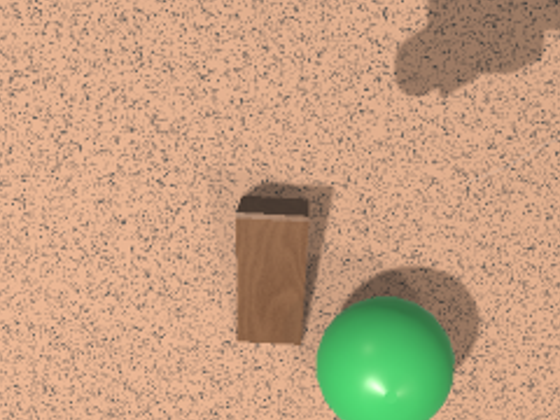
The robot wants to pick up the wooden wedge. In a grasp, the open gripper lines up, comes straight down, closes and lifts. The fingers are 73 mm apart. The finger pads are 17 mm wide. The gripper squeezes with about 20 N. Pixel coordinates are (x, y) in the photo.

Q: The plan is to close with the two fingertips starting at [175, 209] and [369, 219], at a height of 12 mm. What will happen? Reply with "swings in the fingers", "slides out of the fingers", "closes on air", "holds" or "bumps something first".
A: holds
